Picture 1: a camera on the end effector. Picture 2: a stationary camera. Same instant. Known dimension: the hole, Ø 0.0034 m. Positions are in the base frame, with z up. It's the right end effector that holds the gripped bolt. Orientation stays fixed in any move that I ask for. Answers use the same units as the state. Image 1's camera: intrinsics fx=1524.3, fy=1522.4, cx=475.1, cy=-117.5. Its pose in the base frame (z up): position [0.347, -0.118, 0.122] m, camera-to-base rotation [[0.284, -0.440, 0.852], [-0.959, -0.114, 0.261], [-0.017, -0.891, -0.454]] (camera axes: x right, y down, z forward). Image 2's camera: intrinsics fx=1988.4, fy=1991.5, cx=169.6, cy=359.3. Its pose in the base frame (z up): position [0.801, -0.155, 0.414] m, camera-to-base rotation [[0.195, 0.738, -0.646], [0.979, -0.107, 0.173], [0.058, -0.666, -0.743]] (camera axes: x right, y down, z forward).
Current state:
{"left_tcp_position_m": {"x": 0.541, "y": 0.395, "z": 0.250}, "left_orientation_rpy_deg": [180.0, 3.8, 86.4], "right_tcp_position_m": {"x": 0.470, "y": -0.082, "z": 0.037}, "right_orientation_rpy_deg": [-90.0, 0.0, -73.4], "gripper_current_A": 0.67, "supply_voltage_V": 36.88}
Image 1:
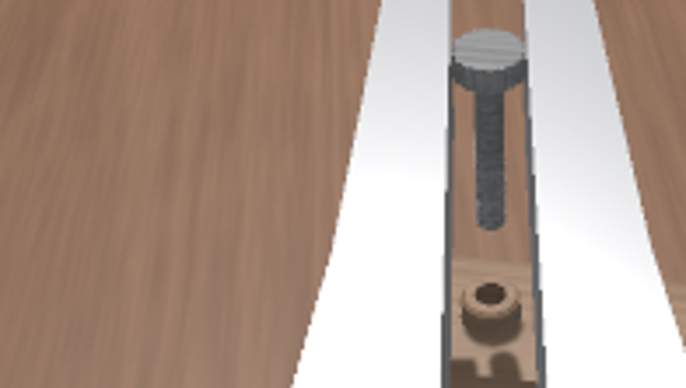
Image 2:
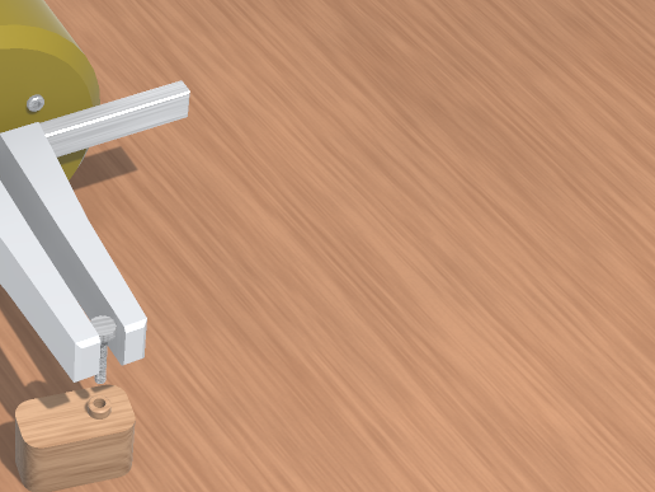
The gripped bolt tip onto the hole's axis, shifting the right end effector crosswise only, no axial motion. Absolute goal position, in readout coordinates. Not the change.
{"x": 0.470, "y": -0.082, "z": 0.037}
